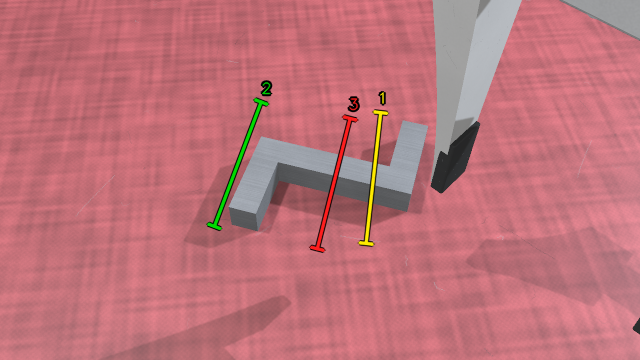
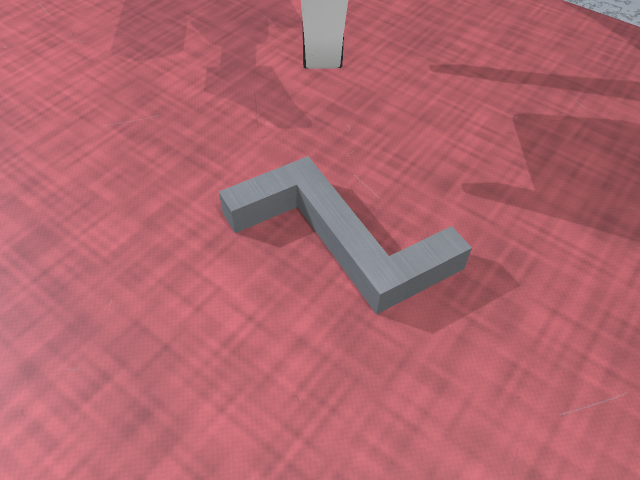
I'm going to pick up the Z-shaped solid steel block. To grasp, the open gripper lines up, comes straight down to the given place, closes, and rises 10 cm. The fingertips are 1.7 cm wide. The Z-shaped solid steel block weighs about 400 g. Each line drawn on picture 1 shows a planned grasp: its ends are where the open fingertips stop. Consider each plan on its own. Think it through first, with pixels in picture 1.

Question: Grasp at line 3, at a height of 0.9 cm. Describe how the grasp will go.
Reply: Open fingertips: (317, 248) and (350, 118)
Way in: clear.
The fingers overlap it by 0.9 cm from their tips.
Width at the pads: 1.6 cm
Once gripped, the pads press on it head-on.
Weight: about 400 g
Center of mass: (333, 173), 0.2 cm horizontally from the middle of where it's gripped
The pads can hold that.
Answer: It's held firmly, and lifts cleanly.

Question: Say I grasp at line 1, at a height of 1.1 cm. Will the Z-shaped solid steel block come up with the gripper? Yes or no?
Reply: Open fingertips: (366, 243) and (380, 112)
Way in: clear.
The fingers overlap it by 0.7 cm from their tips.
Width at the pads: 1.7 cm
Once gripped, the pads press on it head-on.
Weight: about 400 g
Center of mass: (333, 173), 2.5 cm horizontally from the middle of where it's gripped
The pads can hold that.
Answer: Yes
